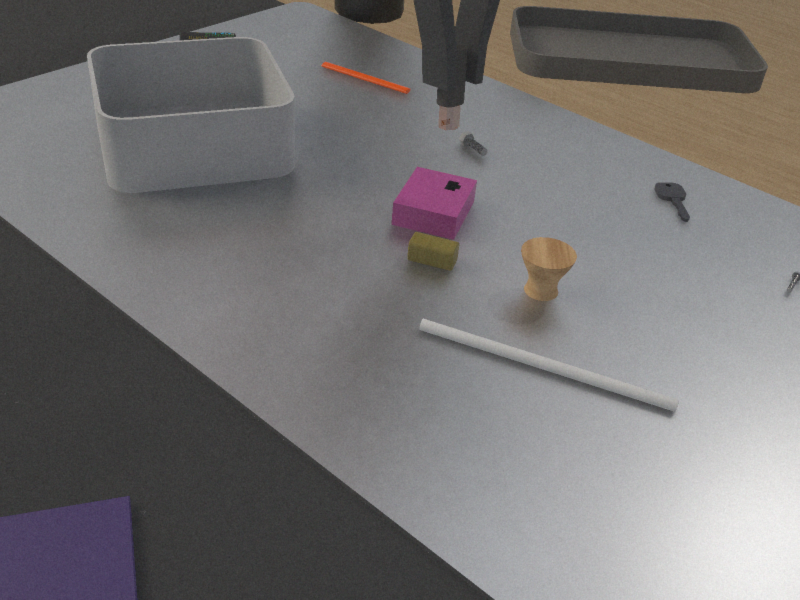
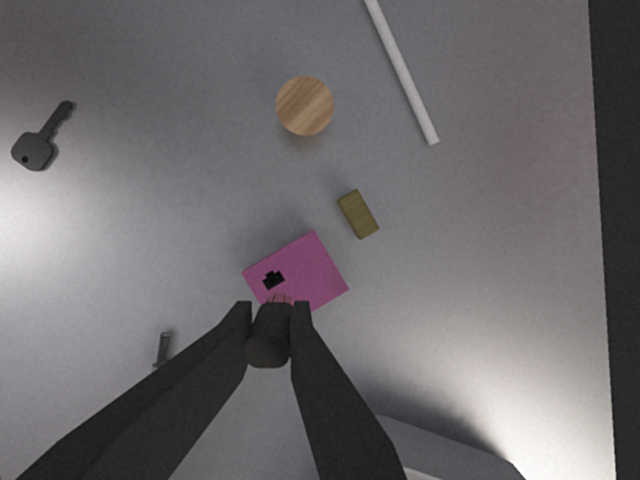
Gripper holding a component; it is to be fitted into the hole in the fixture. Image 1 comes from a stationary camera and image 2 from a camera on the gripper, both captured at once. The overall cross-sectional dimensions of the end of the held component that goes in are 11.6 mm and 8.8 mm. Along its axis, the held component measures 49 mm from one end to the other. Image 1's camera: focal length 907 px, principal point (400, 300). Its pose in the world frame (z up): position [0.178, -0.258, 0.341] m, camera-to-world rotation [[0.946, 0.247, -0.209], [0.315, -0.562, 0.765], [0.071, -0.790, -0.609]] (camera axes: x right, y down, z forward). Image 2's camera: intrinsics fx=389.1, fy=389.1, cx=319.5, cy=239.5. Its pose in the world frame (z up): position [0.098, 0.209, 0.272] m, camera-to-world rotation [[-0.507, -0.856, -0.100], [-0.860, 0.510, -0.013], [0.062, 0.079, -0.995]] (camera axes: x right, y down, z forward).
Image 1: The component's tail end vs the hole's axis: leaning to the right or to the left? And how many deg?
3° left

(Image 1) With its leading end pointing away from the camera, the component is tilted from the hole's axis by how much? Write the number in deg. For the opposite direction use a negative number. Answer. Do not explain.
-8

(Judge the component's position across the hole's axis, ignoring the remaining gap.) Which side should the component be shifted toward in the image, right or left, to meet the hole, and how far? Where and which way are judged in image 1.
Right, 6.2 mm

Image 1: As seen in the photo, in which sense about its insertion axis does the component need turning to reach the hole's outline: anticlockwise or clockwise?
anticlockwise

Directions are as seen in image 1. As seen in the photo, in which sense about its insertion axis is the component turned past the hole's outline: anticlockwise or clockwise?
clockwise

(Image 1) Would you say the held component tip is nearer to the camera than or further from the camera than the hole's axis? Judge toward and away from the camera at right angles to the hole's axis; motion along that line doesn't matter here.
nearer

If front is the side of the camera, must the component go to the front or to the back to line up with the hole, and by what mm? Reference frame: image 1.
To the back, 1.8 mm.

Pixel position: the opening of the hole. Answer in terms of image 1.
(451, 185)

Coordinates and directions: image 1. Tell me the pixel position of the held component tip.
(448, 127)

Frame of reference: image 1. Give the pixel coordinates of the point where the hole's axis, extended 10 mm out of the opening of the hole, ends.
(453, 172)

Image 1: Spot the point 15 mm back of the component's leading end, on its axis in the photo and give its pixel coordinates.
(450, 103)

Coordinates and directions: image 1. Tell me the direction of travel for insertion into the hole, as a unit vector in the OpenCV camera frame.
[-0.07, 0.79, 0.61]

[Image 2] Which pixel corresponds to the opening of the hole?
(273, 280)

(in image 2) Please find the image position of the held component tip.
(280, 302)

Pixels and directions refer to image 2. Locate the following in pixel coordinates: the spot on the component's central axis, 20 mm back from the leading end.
(275, 319)

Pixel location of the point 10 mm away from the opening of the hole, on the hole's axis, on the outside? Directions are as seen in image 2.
(272, 283)

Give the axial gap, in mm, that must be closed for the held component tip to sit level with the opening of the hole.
41.7 mm

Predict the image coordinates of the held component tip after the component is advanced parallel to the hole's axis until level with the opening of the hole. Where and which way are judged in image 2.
(283, 285)

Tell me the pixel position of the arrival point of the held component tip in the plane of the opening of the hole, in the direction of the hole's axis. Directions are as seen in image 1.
(442, 186)

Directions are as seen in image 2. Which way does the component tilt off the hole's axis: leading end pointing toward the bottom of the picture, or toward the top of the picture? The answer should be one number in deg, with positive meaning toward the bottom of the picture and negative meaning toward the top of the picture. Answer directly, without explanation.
-7

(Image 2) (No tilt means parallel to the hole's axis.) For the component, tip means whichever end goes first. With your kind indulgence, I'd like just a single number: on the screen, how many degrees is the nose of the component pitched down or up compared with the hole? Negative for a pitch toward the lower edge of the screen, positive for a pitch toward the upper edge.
+7°
